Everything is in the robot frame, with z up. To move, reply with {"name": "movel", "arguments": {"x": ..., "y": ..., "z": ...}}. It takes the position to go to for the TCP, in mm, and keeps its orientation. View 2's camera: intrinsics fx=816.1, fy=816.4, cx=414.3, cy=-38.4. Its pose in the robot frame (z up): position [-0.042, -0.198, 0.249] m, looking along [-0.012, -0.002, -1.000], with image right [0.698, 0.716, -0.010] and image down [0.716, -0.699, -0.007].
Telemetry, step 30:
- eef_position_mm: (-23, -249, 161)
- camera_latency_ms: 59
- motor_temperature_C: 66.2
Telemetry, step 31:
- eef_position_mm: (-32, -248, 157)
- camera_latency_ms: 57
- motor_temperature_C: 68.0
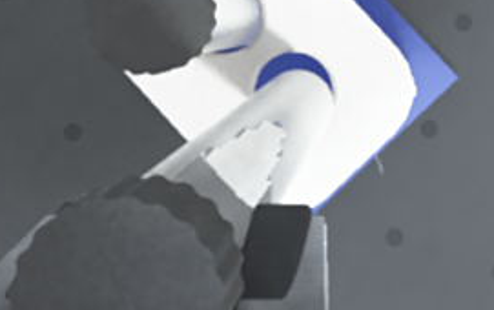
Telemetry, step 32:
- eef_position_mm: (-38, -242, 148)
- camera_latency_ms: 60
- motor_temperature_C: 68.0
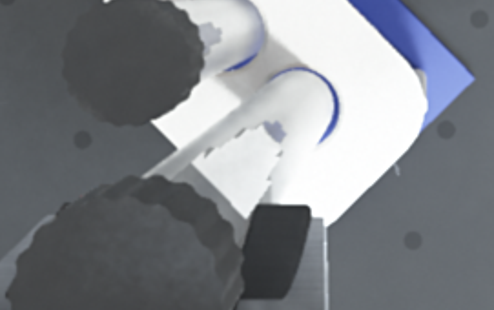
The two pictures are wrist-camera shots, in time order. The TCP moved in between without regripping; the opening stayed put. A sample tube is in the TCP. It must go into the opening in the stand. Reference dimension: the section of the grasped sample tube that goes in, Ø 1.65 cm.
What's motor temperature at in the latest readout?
68.0 C
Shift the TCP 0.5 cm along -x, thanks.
{"name": "movel", "arguments": {"x": -43, "y": -242, "z": 148}}
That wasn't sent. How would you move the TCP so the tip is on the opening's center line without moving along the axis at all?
{"name": "movel", "arguments": {"x": -37, "y": -243, "z": 148}}
